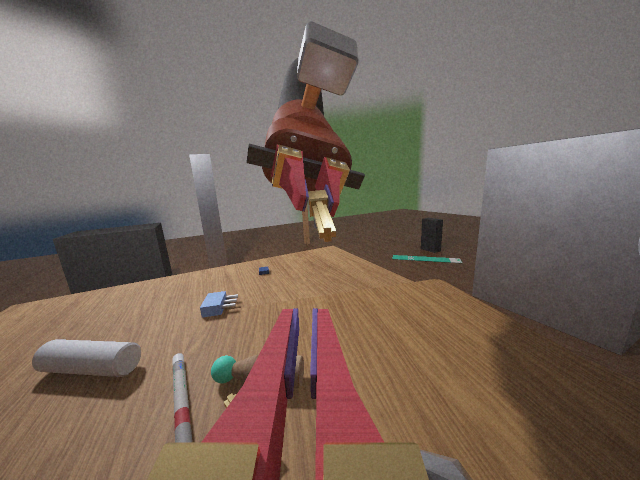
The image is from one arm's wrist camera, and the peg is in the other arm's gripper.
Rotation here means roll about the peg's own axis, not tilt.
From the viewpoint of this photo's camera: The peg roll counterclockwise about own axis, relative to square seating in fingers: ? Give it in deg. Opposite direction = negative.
19.4

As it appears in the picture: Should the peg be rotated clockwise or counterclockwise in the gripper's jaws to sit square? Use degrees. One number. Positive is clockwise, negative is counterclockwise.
19.4
